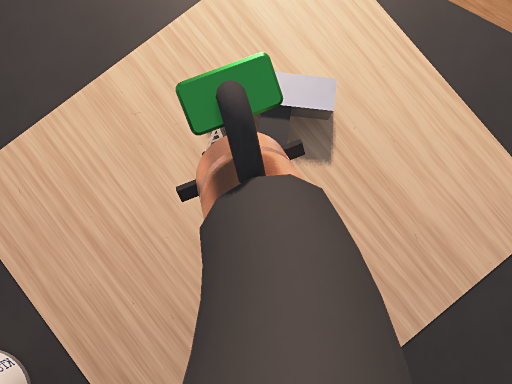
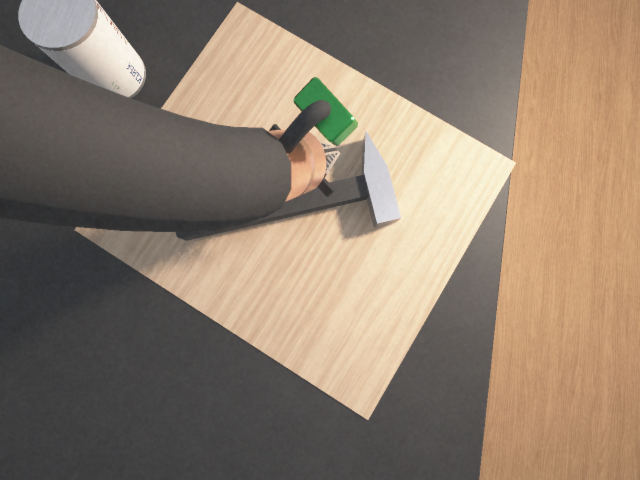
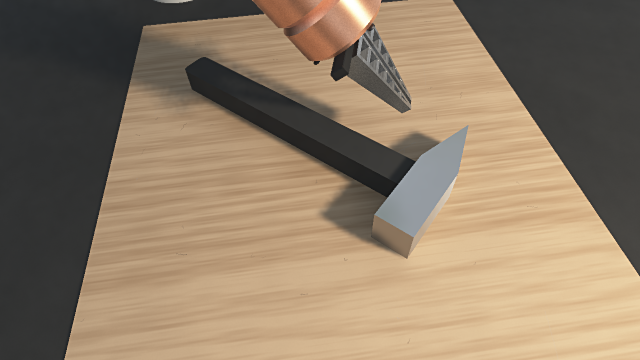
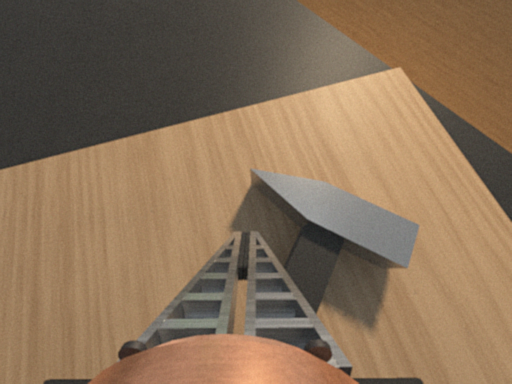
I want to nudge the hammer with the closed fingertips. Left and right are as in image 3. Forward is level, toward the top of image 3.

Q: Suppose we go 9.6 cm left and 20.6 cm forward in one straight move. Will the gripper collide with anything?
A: No
